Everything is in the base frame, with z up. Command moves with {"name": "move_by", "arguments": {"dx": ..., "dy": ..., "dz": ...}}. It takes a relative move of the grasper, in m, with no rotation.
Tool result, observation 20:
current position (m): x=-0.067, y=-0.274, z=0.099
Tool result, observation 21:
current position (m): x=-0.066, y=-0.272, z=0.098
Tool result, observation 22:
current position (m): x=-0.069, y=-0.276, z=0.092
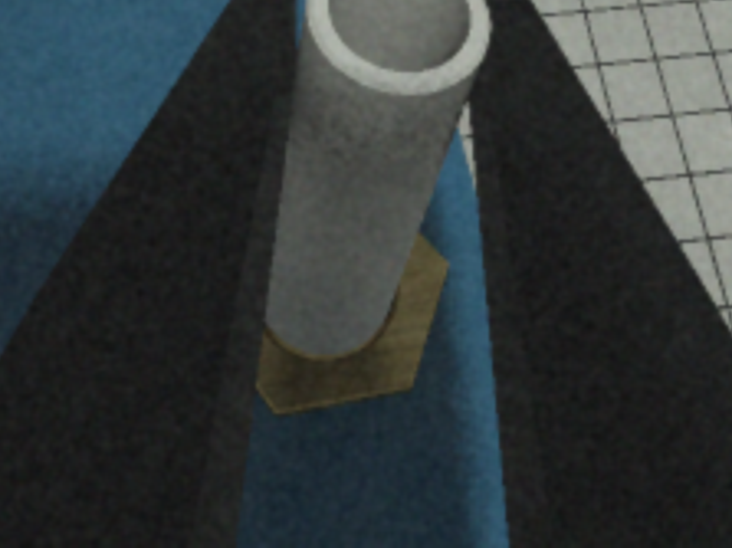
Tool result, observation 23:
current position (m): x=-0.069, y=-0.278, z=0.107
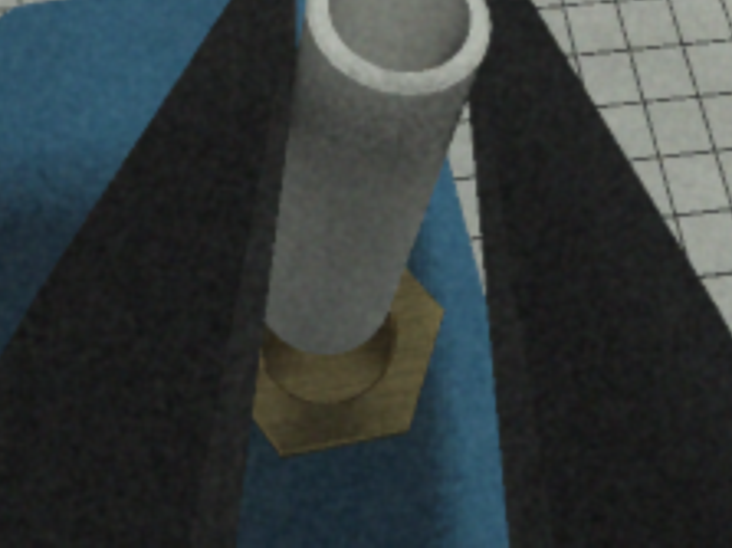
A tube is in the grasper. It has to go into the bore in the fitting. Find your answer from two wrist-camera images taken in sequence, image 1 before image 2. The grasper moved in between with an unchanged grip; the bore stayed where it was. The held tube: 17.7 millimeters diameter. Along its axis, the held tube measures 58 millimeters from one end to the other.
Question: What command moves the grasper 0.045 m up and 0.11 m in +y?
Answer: {"name": "move_by", "arguments": {"dx": 0.000, "dy": 0.110, "dz": 0.045}}
